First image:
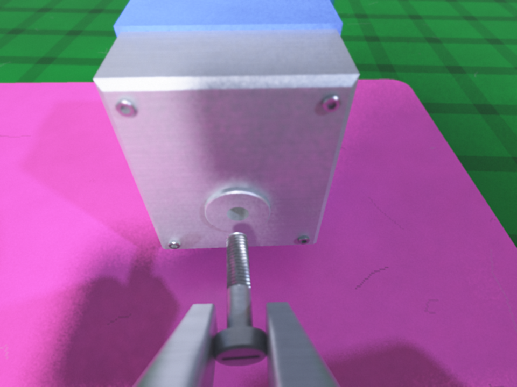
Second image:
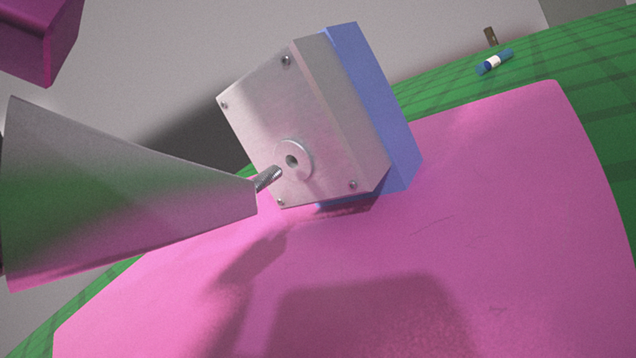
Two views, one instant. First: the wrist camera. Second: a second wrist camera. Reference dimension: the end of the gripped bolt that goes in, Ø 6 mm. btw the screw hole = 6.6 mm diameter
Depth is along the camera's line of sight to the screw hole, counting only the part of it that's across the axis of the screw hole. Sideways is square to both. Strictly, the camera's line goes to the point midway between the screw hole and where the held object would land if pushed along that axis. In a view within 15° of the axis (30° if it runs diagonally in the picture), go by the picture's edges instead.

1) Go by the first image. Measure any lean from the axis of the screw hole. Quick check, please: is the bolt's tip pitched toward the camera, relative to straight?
No
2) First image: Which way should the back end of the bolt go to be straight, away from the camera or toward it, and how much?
Away from the camera, 4 degrees.
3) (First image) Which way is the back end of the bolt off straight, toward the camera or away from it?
Toward the camera, by 4°.
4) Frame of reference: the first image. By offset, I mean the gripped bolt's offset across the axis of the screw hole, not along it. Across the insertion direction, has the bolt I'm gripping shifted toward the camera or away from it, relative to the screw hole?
It has shifted toward the camera.
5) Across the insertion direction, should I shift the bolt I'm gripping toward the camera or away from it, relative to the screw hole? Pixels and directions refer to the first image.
I should shift it away from the camera.
